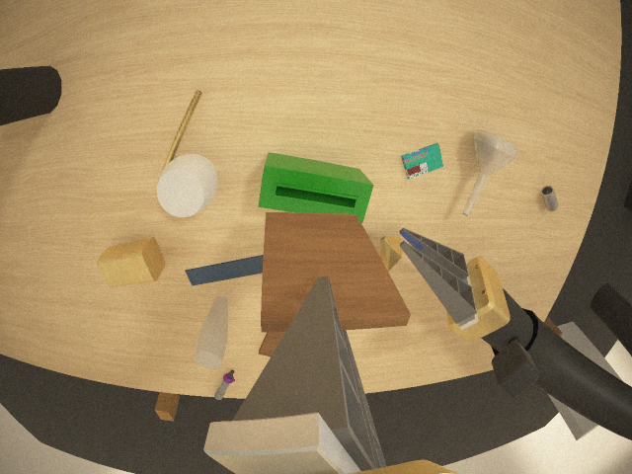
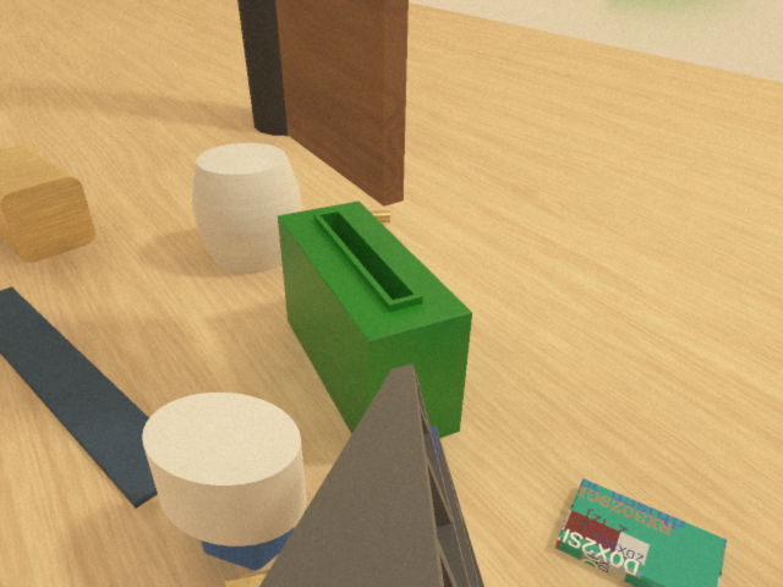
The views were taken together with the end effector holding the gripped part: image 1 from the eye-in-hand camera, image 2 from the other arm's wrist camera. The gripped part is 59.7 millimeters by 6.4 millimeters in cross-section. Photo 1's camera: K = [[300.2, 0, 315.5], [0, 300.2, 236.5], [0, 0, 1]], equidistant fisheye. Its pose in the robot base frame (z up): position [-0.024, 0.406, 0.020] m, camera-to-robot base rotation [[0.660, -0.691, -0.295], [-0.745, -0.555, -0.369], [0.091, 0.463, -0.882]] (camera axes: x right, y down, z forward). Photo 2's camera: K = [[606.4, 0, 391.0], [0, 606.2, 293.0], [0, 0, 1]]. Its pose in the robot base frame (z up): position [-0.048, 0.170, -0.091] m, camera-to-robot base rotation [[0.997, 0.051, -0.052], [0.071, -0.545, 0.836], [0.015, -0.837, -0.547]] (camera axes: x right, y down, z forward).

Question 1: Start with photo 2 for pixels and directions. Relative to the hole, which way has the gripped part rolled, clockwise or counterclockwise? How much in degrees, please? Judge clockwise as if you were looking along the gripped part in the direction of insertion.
counterclockwise, 7°

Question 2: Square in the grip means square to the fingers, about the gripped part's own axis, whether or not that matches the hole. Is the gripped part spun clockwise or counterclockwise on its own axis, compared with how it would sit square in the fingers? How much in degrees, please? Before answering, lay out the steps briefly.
Across its tip, its midline runs from (330, 167) to (349, 163)
Square in the fingers, that would run from (333, 168) to (346, 161)
So it's rolled about 23° clockwise
Final answer: clockwise, 23°

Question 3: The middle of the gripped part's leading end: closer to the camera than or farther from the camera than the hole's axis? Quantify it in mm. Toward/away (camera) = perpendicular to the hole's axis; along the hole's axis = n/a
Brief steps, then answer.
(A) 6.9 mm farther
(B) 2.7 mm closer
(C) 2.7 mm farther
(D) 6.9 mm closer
Photo 2: tip at (339, 165), hole at (362, 250)
Photo 1: tip at (311, 217), hole at (316, 197)
Let g be the gap along the axis, d the offset away from photo 2's camera, and s the offset to the right in photo 2
s ≈ -6.3 mm
In photo 2 it looks 25.8 mm out along the axis: 0.87 g + 0.49 d + 0.01 s = 25.8
In photo 1 it looks 12.0 mm out along the axis: 0.35 g - 0.69 d - 0.63 s = 12.0
Solving: g = 28.2 mm, d = 2.7 mm
Final answer: C

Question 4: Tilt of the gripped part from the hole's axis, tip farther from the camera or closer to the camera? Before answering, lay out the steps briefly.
If it were straight, the gripped part would be seen about 69° from end-on
It's seen about 66° from end-on
Its back end leans 69 - 66 = 3° closer to the camera, so its tip points farther from the camera
Final answer: farther
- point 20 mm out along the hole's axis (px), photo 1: (319, 207)
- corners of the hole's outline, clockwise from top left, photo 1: (276, 185), (356, 199), (354, 208), (275, 195)
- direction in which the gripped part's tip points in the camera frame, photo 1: [-0.12, -0.49, 0.87]
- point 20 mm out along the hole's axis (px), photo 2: (361, 193)
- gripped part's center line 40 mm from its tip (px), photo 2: (333, 23)
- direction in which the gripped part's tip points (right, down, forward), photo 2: [-0.01, 0.81, 0.58]
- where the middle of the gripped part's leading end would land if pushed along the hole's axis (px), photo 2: (342, 246)
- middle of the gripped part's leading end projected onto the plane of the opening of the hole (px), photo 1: (308, 202)
